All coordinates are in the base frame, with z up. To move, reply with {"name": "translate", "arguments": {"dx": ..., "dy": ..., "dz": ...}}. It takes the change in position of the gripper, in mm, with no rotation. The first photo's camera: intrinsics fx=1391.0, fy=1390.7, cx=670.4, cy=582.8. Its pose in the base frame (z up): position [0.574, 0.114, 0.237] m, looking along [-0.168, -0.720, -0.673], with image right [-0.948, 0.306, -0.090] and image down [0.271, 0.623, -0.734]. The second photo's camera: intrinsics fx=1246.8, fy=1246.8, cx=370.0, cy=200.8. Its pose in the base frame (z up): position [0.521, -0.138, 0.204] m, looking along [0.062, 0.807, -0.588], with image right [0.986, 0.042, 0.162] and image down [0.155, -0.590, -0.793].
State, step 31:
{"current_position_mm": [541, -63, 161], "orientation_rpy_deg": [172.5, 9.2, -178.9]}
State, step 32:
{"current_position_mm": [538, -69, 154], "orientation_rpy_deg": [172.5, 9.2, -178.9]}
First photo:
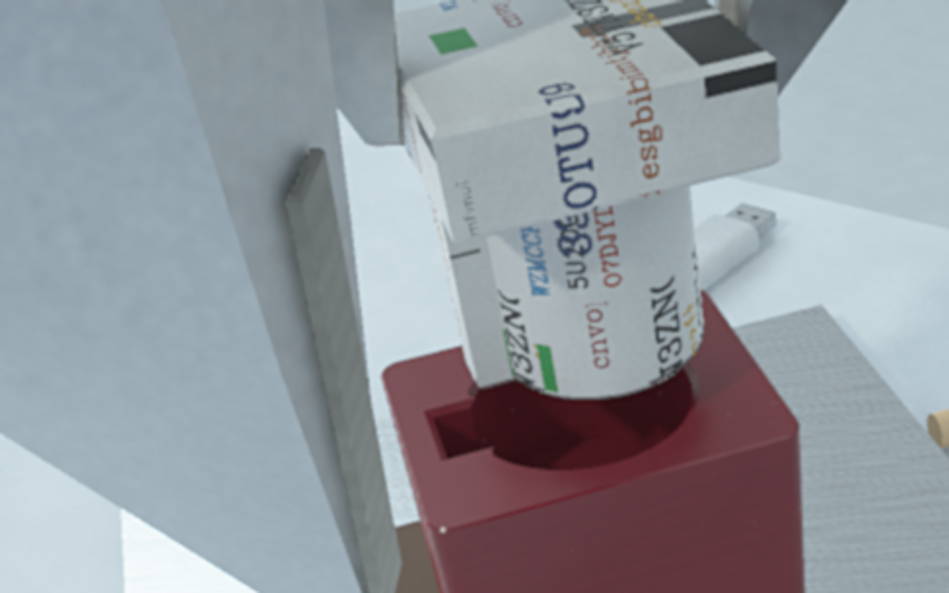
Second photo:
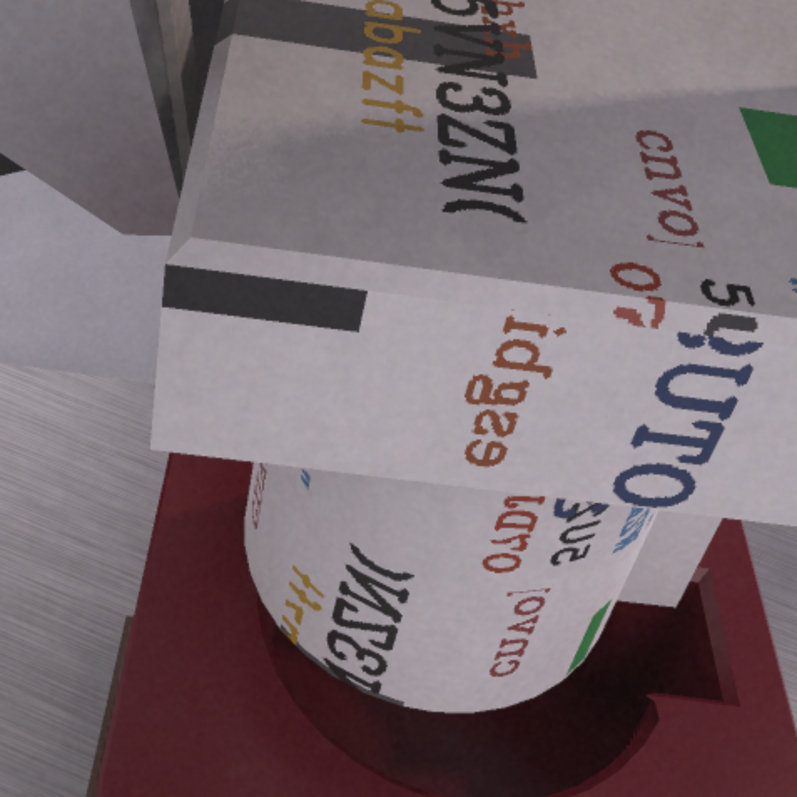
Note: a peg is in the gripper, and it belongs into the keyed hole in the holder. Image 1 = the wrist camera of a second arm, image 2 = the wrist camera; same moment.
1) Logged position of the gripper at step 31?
[541, -63, 161]
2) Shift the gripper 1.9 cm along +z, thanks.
{"name": "translate", "arguments": {"dx": 0, "dy": 0, "dz": 19}}
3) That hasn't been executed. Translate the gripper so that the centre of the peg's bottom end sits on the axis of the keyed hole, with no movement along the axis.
{"name": "translate", "arguments": {"dx": 5, "dy": 1, "dz": 0}}
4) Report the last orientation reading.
[172.5, 9.2, -178.9]
